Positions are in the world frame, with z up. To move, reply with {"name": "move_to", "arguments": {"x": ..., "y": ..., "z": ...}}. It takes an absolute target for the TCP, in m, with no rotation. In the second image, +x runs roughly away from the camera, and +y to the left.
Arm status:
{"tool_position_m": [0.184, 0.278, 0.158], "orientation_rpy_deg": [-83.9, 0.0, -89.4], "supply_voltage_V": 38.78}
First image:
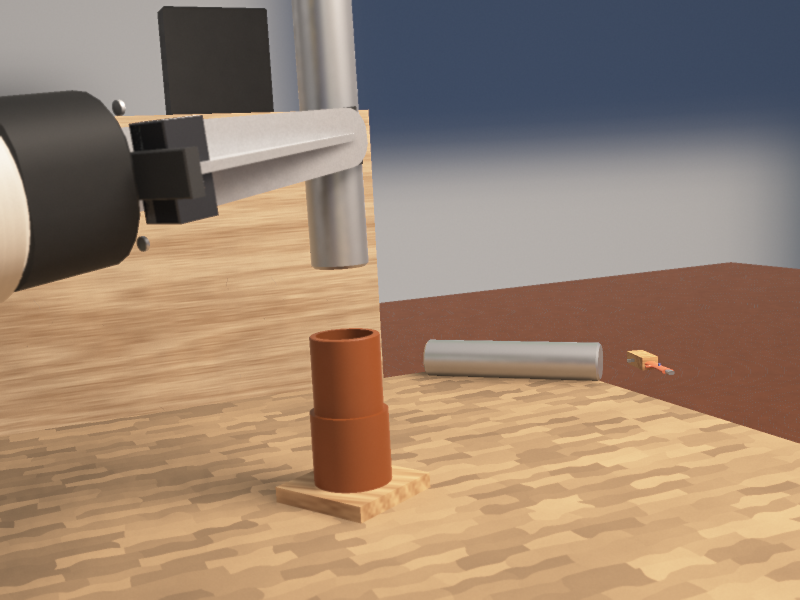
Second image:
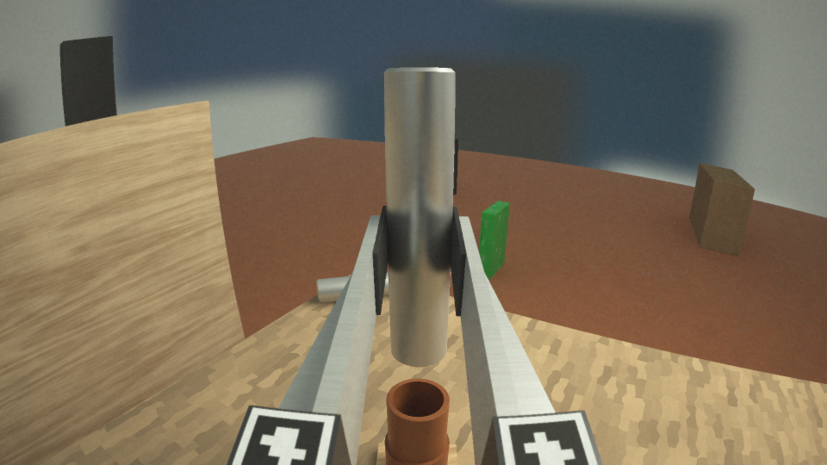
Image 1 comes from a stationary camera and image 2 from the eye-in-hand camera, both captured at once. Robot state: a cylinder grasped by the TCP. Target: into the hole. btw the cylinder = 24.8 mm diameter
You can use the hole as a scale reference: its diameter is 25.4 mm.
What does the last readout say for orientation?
[-83.9, 0.0, -89.4]
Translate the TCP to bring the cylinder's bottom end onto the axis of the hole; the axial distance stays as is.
{"name": "move_to", "arguments": {"x": 0.184, "y": 0.278, "z": 0.158}}
